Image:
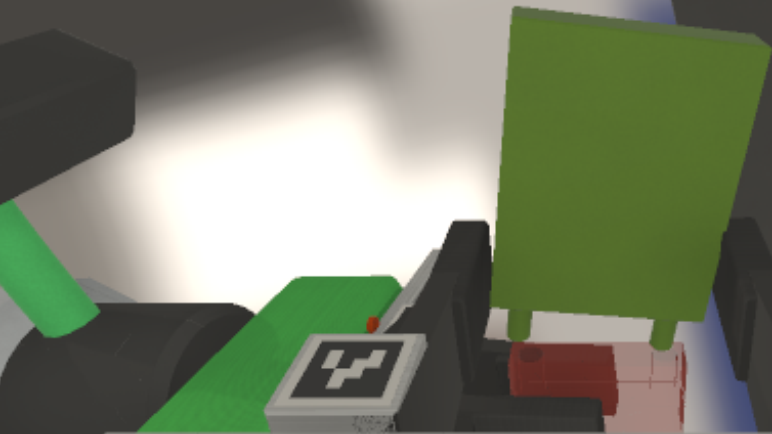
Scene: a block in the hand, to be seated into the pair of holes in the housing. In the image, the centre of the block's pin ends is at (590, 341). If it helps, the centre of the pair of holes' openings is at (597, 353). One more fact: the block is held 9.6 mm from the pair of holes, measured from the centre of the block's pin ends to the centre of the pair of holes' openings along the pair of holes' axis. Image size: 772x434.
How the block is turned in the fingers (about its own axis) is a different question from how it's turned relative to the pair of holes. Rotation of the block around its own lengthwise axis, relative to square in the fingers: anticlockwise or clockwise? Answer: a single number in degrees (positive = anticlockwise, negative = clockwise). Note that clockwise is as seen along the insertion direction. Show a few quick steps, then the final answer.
Across its tip, its midline runs from (506, 335) to (671, 346)
Square in the fingers, that would run from (507, 331) to (672, 350)
So it's rolled about 5° anticlockwise
Final answer: 5
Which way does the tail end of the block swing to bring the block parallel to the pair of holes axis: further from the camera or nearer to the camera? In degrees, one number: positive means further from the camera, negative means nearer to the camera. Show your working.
If it were straight, the block would be seen about 54° from end-on
It's seen about 54° from end-on
Its tail end leans 54 - 54 = 0°
Final answer: 0
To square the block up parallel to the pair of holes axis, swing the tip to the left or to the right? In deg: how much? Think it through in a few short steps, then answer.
Tip at (590, 341)
50 mm back along its center line: (623, 128)
If it were straight, that would be at (585, 126)
The difference has a component of 38.3 px to the right
At about 5.27 px/mm, that's 38.3 / 5.27 = 7.3 mm
Its tail end leans asin(7.3 / 50) = 8° that way, so its tip points to the left
Final answer: Right, 8°
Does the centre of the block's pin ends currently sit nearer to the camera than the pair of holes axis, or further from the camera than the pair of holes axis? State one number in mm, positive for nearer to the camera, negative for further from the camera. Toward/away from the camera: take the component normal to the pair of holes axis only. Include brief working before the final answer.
Tip at (590, 341), pair of holes at (597, 353)
Gap along the axis ≈ 9.6 mm
Pushed straight in, it lands at (590, 375)
Its miss has a component of 21.1 px nearer to the camera
Scale that way ≈ 2.65 px/mm
Offset = 21.1 / 2.65 = 8.0 mm
Final answer: 8.0
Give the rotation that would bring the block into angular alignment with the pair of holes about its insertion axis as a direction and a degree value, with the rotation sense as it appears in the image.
clockwise 5 deg
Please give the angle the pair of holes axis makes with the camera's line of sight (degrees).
53°
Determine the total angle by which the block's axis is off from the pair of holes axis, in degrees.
8°
